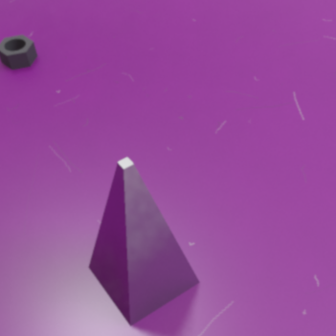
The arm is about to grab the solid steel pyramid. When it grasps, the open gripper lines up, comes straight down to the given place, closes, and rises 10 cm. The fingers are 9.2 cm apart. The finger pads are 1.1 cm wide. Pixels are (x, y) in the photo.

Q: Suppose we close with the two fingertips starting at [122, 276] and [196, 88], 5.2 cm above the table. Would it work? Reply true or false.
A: false
